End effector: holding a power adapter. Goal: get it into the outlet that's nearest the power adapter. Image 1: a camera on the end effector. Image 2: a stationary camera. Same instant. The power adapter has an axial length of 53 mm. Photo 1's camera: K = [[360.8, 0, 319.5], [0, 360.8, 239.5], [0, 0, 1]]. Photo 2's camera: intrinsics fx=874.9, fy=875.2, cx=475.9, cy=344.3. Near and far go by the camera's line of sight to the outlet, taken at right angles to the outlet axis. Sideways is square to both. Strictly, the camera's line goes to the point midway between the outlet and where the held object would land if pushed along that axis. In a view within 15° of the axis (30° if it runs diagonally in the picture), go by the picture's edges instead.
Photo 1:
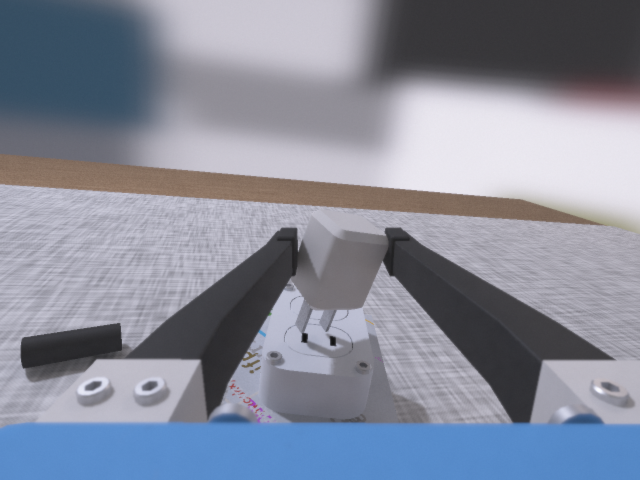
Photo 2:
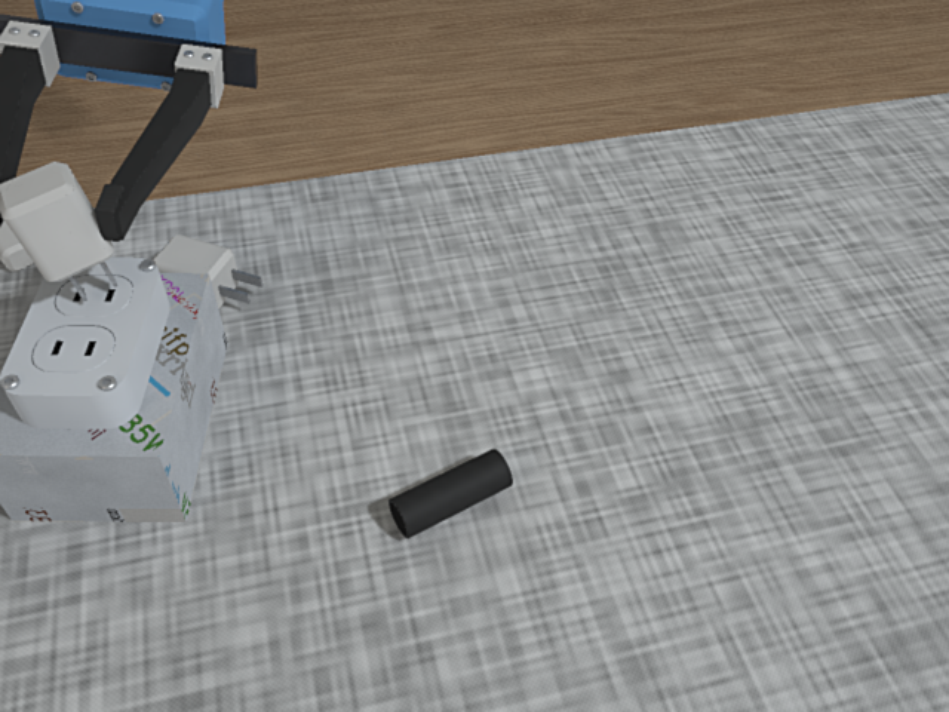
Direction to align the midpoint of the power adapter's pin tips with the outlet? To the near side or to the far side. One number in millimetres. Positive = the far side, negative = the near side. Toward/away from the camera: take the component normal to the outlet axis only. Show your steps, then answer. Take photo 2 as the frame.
Photo 2: bottom at (99, 290), outlet at (94, 295)
Photo 1: bottom at (311, 328), outlet at (318, 339)
Let g be the gap along the axis, d the offset away from photo 2's camera, and s the offset to the right in photo 2
s ≈ 2.7 mm
In photo 2 it looks 1.2 mm out along the axis: 0.75 g + 0.66 d = 1.2
In photo 1 it looks 4.2 mm out along the axis: 0.83 g - 0.46 d - 0.3 s = 4.2
Solving: g = 4.3 mm, d = -3.1 mm
So: 3.1

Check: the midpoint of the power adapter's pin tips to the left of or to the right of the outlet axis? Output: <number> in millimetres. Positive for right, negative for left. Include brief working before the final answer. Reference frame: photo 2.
Bottom at (99, 290), outlet at (94, 295)
Gap along the axis ≈ 4.3 mm
Pushed straight in, it lands at (102, 297)
Its miss has a component of 7.1 px right
Scale that way ≈ 2.61 px/mm
Offset = 7.1 / 2.61 = 2.7 mm
So: 2.7

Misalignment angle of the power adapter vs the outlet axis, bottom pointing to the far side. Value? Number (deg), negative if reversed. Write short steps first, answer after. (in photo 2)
Bottom at (99, 290)
50 mm back along its center line: (35, 190)
If it were straight, that would be at (60, 192)
The difference has a component of 11.1 px to the far side
At about 1.65 px/mm, that's 11.1 / 1.65 = 6.7 mm
Its back end leans asin(6.7 / 50) = 8° that way, so its bottom points to the near side
So: -8

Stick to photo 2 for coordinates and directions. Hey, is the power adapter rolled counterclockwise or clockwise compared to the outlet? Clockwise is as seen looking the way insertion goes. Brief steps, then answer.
Across its bottom, its midline runs from (83, 297) to (116, 282)
Matched to the outlet, that would run from (83, 292) to (116, 287)
So it's rolled about 29° counterclockwise
So: counterclockwise

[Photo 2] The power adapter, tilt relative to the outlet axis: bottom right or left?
right

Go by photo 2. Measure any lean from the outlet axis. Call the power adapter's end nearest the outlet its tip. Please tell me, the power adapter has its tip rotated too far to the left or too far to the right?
Too far to the right.

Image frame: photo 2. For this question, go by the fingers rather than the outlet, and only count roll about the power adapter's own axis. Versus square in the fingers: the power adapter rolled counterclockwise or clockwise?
counterclockwise
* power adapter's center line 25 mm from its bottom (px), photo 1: (329, 281)
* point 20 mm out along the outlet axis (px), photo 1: (324, 299)
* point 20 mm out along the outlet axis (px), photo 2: (79, 259)
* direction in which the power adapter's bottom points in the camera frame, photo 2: [0.16, 0.68, 0.71]
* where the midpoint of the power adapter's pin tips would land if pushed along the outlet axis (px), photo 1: (310, 336)
